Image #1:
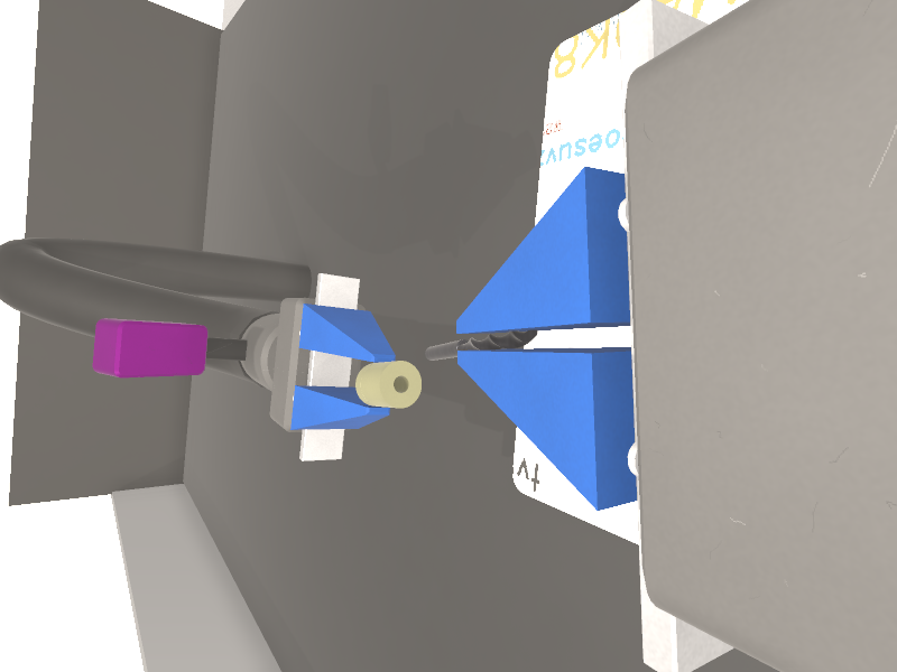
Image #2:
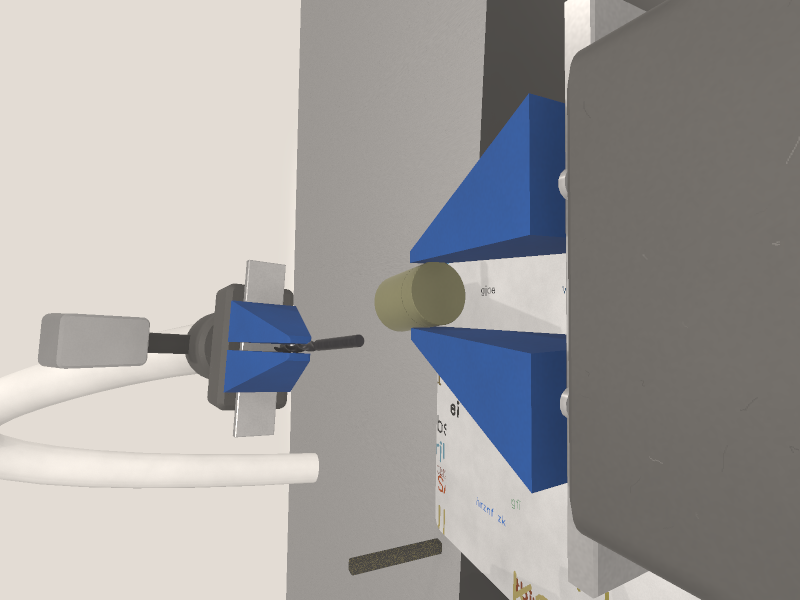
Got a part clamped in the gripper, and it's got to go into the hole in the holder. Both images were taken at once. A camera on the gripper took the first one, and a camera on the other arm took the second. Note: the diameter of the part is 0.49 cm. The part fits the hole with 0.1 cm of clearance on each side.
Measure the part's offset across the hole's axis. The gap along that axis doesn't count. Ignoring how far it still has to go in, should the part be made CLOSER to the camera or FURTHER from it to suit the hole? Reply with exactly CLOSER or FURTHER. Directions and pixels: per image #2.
FURTHER
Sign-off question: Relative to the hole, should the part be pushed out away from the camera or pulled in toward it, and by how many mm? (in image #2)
Out away from the camera, 5 mm
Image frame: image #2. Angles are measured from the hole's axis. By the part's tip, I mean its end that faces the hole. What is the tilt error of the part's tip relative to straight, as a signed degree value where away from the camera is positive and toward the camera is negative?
+12.5°
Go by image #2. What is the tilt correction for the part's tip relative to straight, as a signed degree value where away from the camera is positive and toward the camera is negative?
-12.5°
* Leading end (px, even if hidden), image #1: [431, 353]
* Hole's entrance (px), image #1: [401, 384]
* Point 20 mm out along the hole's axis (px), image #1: [426, 384]
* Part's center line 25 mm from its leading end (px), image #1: [457, 348]
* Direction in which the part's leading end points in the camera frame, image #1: [-0.35, 0.09, 0.93]
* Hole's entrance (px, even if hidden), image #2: [399, 303]
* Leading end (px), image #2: [360, 340]
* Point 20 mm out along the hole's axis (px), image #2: [374, 310]
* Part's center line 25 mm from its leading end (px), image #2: [325, 344]
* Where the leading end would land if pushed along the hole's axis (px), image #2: [393, 335]
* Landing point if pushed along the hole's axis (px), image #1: [394, 357]
